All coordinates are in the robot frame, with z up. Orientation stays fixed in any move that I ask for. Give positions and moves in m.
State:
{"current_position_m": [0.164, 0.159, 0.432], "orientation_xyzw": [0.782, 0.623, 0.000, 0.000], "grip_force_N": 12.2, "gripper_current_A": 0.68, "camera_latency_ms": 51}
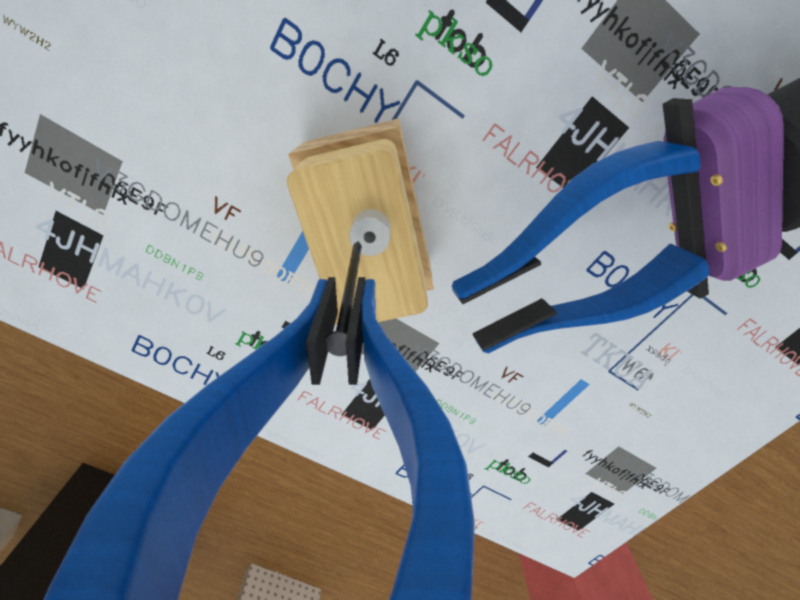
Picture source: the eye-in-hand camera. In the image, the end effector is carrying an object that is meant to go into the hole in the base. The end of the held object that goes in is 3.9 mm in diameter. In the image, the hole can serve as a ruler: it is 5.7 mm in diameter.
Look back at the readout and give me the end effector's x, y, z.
[0.164, 0.159, 0.432]
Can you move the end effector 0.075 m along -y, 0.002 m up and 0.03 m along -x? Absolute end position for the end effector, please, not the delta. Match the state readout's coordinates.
[0.134, 0.084, 0.434]
